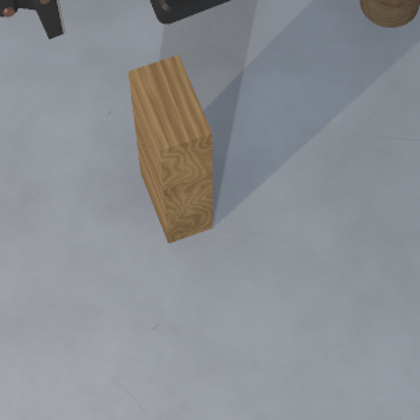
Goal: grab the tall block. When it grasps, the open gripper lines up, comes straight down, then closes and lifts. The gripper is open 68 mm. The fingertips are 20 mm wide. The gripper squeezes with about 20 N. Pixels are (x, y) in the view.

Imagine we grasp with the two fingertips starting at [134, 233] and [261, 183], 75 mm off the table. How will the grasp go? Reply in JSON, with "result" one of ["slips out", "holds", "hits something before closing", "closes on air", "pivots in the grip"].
{"result": "closes on air"}
